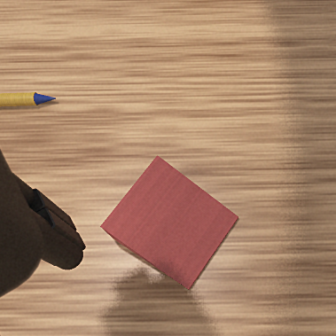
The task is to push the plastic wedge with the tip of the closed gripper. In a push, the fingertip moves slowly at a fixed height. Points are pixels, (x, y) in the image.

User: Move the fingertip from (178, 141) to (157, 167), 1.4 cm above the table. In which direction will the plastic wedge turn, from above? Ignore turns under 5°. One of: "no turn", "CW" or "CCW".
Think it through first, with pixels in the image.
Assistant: In the image, it goes mostly down.
The center of mass is at (163, 217).
The push's line passes left of the center of mass.
Pushing down, left of the center of mass, turns it counterclockwise.
Answer: CCW
